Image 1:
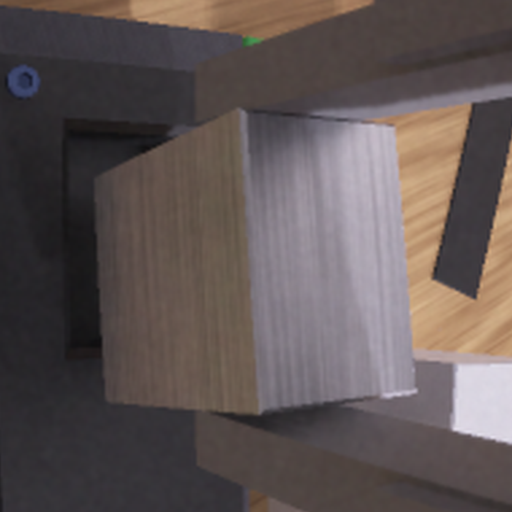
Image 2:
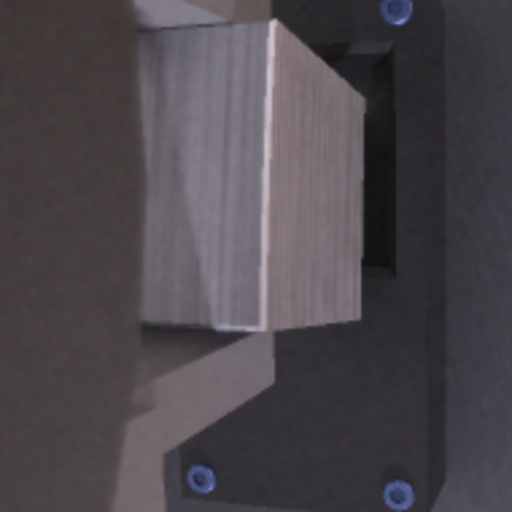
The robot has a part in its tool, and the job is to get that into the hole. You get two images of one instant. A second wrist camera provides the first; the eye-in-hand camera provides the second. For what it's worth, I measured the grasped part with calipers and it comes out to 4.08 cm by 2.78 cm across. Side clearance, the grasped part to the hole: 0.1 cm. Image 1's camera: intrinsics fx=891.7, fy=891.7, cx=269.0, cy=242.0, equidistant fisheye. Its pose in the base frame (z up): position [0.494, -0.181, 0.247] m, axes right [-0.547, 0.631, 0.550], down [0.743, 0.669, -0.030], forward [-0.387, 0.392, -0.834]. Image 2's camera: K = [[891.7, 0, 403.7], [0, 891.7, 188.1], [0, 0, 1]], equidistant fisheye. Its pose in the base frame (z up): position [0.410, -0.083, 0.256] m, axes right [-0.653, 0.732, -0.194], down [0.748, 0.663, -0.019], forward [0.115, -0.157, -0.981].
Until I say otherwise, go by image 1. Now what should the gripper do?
Swing the part's tail end 5° down in the image, pivoting on its leading end. Move the part 10 mm up in the image and 1 mm farther from the camera. Then slide it straight in.

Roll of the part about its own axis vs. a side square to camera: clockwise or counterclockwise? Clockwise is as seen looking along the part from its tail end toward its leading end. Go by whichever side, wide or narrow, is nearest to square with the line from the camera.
Clockwise
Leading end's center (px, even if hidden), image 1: (165, 287)
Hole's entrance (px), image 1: (141, 238)
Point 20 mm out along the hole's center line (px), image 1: (188, 234)
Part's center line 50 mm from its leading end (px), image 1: (325, 259)
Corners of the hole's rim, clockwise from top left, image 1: (72, 128), (205, 136), (208, 341), (74, 349)
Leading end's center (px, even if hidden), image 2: (291, 208)
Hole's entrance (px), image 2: (312, 160)
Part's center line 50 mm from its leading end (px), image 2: (177, 174)
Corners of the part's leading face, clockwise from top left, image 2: (230, 107), (362, 102), (358, 315), (223, 311)
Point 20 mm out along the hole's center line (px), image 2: (280, 154)
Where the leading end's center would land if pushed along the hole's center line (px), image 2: (309, 208)
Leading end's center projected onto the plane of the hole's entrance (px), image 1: (139, 286)

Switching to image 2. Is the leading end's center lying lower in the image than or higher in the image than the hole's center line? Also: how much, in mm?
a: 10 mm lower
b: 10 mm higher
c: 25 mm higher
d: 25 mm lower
a

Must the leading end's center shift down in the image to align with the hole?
No
